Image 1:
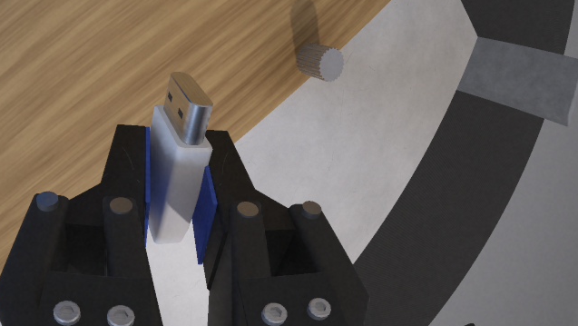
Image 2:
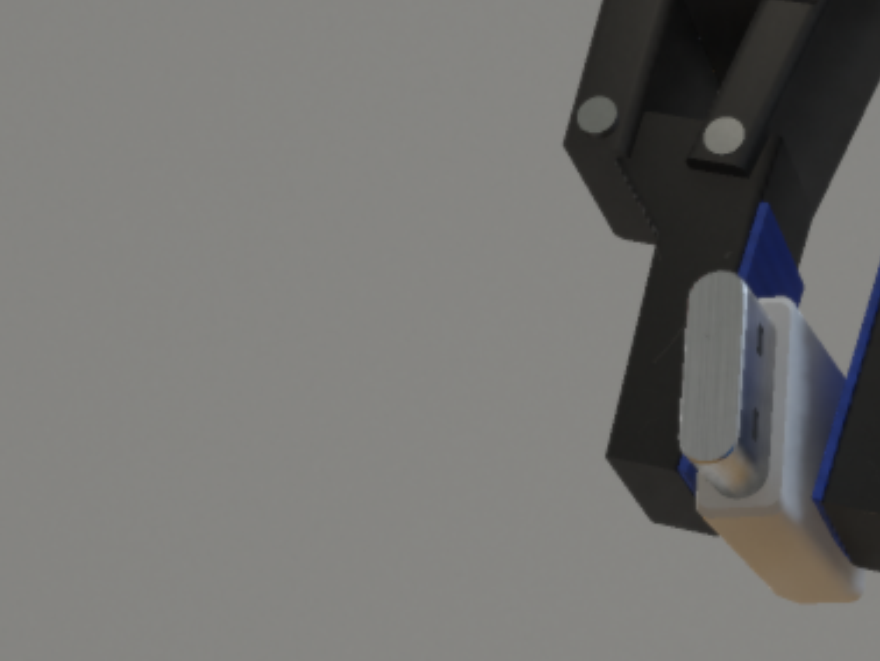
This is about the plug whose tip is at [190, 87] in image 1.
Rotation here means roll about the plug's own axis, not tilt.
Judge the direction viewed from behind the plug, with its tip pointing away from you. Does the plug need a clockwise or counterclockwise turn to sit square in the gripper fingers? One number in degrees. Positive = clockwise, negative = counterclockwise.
-13
